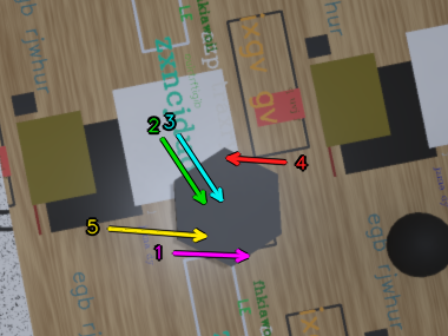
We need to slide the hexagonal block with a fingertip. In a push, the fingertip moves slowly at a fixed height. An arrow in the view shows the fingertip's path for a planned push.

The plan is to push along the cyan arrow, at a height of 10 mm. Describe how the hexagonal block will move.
It slides along with almost no turn.

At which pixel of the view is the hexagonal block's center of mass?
(226, 207)

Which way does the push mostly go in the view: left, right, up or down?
down

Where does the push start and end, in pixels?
From (178, 135) to (221, 199)
